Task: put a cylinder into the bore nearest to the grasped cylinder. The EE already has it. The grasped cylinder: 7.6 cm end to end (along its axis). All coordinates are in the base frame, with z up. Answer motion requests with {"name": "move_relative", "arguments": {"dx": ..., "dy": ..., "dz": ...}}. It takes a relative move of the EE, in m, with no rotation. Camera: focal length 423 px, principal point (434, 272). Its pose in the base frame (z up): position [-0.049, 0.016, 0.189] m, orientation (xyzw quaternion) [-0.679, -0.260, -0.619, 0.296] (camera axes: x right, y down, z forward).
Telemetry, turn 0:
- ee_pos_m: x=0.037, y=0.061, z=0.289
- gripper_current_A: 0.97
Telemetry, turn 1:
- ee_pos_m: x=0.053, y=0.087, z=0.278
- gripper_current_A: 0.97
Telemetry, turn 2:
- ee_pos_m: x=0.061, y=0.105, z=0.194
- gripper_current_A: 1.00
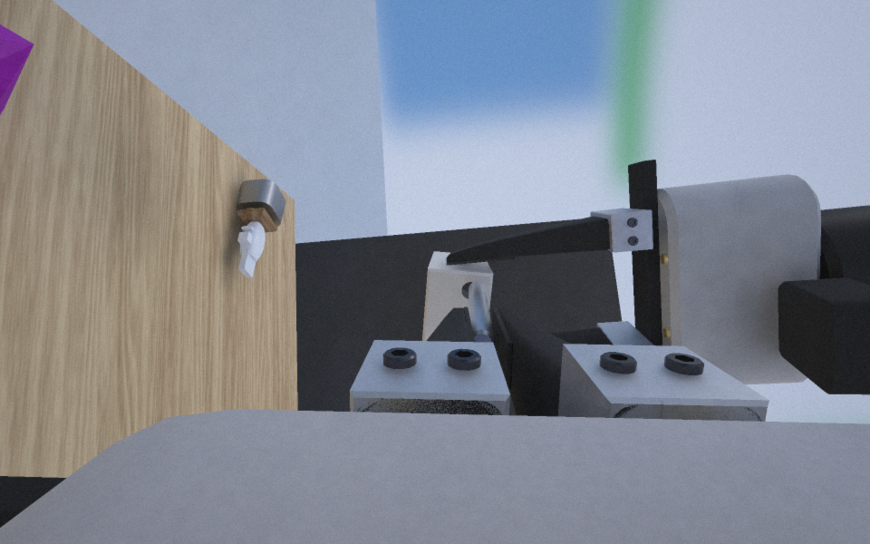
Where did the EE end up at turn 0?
x=0.037, y=0.061, z=0.289
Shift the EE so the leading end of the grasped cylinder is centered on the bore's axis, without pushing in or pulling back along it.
{"name": "move_relative", "arguments": {"dx": 0.001, "dy": -0.001, "dz": -0.003}}
